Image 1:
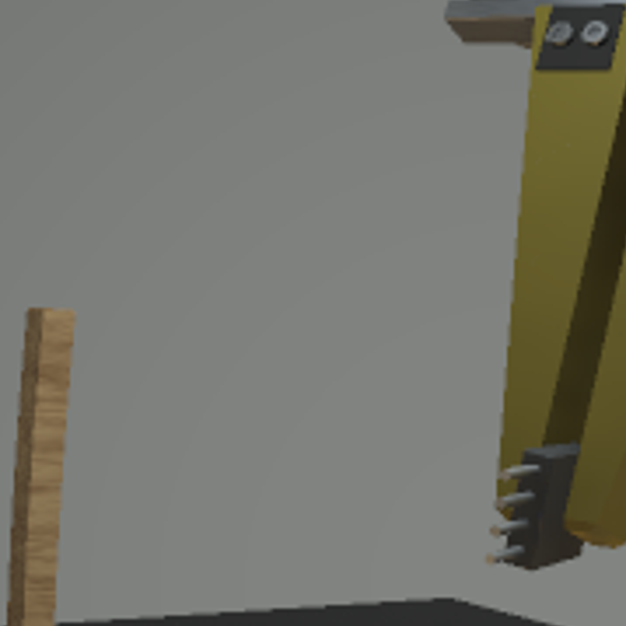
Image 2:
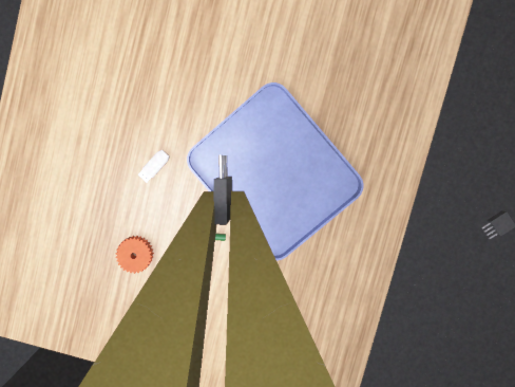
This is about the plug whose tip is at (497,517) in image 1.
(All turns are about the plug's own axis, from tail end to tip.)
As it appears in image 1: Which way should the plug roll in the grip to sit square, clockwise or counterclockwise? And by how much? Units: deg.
Counterclockwise, 7°
